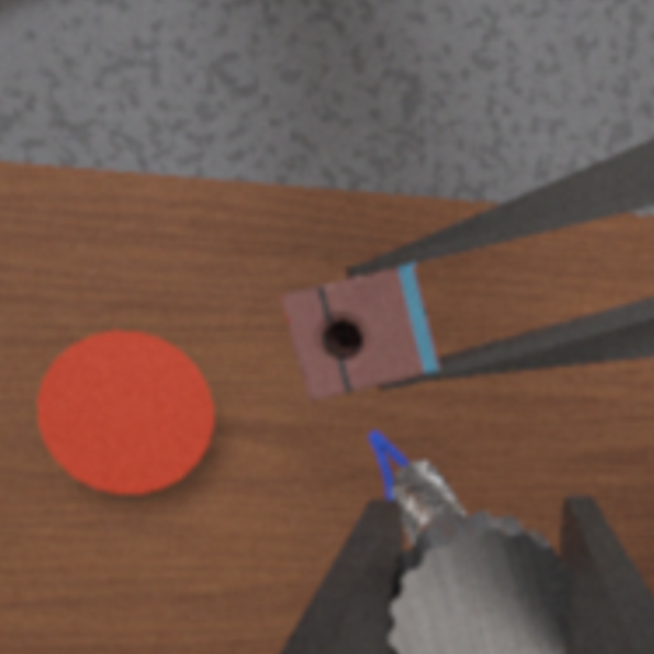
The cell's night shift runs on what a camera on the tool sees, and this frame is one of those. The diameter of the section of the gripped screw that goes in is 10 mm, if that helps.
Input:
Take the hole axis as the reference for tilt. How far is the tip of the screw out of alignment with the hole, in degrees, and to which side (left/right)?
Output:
6 degrees, left
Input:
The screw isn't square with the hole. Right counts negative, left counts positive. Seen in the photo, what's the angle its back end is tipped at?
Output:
-6°
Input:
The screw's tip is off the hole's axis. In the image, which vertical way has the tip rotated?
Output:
Up
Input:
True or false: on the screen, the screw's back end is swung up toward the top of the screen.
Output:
False
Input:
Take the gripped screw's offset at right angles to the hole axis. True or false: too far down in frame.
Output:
True
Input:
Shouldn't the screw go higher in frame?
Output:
Yes
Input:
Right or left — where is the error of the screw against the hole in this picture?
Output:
Right
